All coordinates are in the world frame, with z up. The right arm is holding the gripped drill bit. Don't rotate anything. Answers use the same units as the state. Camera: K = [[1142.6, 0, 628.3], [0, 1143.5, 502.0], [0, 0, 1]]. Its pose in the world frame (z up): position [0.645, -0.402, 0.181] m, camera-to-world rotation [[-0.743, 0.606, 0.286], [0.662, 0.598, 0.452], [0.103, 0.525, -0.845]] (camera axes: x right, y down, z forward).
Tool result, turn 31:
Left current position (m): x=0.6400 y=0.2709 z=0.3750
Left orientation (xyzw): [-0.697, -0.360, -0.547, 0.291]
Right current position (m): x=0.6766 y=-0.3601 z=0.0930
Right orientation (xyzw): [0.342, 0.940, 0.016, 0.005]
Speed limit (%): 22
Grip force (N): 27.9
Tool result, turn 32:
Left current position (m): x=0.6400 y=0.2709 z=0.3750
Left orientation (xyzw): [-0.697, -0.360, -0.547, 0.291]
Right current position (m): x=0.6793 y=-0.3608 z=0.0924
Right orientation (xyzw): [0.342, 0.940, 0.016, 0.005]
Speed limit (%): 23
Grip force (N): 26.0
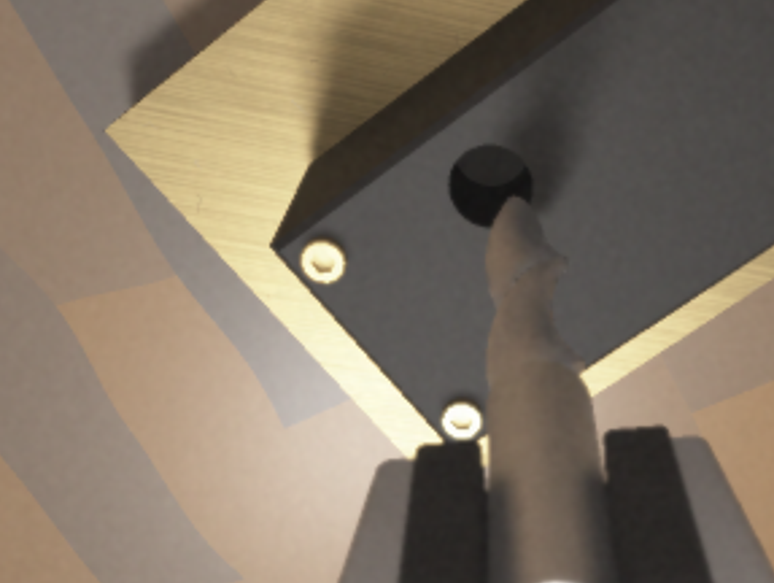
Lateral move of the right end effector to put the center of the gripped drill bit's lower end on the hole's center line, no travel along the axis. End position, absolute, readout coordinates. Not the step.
x=0.6800 y=-0.3665 z=0.0924
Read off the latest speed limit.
23%
